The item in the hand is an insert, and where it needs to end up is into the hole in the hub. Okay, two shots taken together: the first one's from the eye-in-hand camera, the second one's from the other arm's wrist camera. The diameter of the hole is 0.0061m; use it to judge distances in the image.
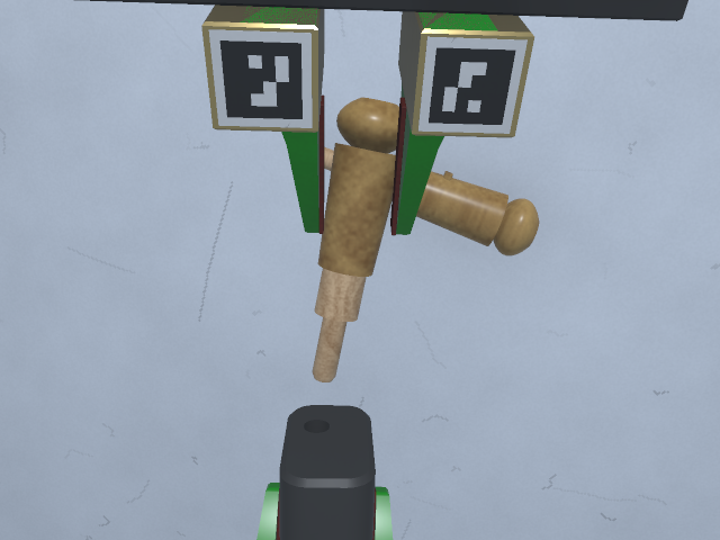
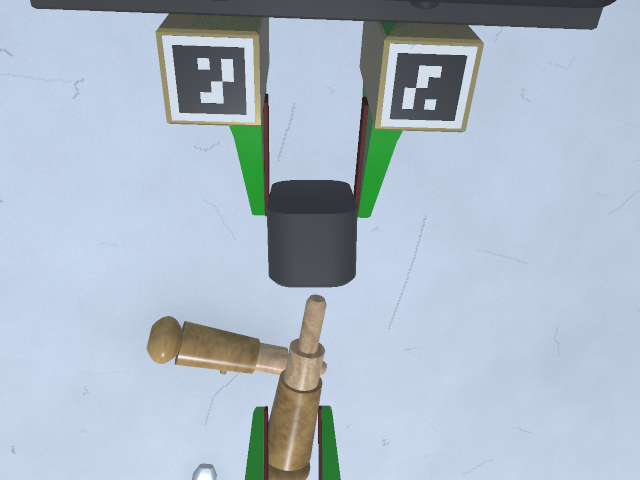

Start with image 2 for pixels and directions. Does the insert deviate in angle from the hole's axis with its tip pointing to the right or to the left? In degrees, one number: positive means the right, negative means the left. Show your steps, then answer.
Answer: Tip at [317, 298]
50 mm back along its center line: [287, 448]
If it were straight, that would be at [317, 456]
The difference has a component of 30.0 px to the left
At about 3.44 px/mm, that's 30.0 / 3.44 = 8.7 mm
Its rear end leans asin(8.7 / 50) = 10° that way, so its tip points to the right
Answer: 10

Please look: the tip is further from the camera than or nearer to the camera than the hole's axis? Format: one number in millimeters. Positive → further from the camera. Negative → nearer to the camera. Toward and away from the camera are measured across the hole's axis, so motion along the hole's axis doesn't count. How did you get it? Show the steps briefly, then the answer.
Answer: Image 2: tip at [317, 298], hole at [322, 255]
Image 1: tip at [322, 378], hole at [316, 426]
Let g be the gap along the axis, d the offset away from image 2's camera, and s the offset to the right in image 2
s ≈ -1.3 mm
In image 2 it looks 11.2 mm out along the axis: 0.94 g - 0.34 d = 11.2
In image 1 it looks 10.3 mm out along the axis: 0.87 g + 0.49 d = 10.3
Solving: g = 11.9 mm, d = -0.1 mm
Answer: -0.1

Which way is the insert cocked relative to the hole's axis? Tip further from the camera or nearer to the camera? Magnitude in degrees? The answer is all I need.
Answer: Nearer, 3°
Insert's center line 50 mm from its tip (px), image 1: [367, 157]
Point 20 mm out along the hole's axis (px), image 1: [317, 344]
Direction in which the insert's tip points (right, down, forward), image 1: [-0.20, 0.96, 0.20]
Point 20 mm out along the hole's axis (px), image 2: [322, 326]
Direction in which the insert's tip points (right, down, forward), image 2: [0.18, -0.92, -0.36]
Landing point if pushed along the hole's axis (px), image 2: [317, 255]
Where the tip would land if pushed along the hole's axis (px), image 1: [322, 426]

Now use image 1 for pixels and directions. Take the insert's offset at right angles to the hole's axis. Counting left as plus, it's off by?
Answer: -1.3 mm

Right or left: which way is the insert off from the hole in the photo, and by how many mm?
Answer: Right, 1.3 mm

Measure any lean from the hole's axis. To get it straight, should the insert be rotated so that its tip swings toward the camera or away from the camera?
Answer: Away from the camera
